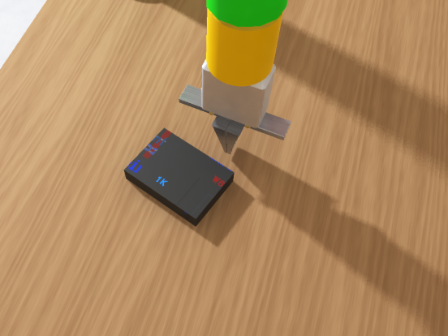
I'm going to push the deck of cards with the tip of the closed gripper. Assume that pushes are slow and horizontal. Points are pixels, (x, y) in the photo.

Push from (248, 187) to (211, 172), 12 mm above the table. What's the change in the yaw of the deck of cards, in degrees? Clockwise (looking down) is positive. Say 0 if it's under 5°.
-12
